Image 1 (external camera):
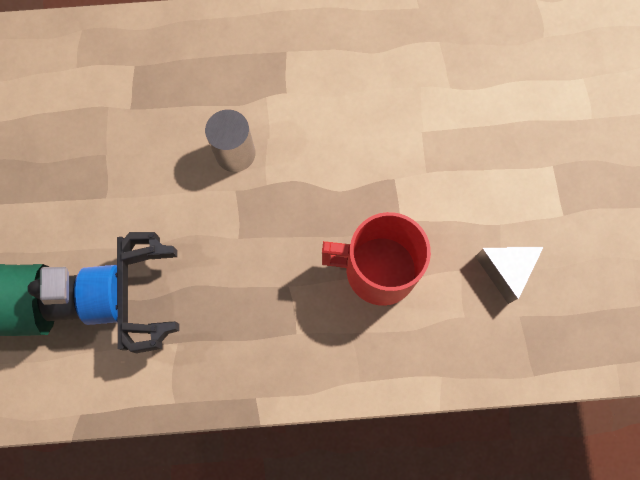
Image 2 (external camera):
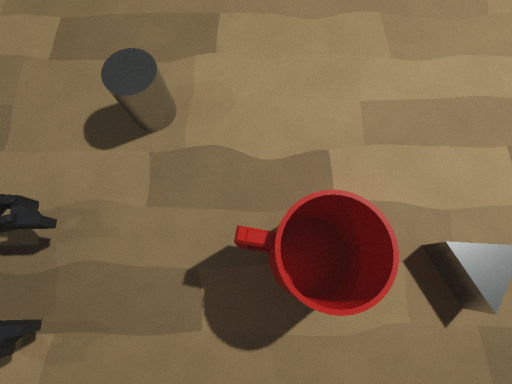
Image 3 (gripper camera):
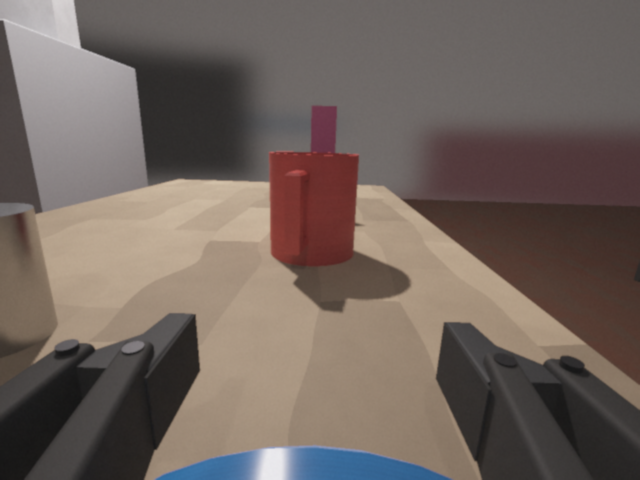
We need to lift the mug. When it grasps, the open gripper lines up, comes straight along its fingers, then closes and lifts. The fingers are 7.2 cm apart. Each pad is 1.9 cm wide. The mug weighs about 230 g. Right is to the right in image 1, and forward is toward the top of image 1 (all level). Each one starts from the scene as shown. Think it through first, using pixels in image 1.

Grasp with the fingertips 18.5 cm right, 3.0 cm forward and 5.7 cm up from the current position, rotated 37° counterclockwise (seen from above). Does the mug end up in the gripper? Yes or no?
Open fingertips: (328, 220) and (378, 273)
Their height above the table: 10.1 cm
Way in: a finger hits the mug at (369, 283).
Answer: No

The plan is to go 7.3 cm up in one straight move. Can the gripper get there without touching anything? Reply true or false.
Path of the gripper's tip: (176, 288) to (158, 274)
Height above the table: 4.3 cm to 11.7 cm
Nothing is in the way.
Answer: true
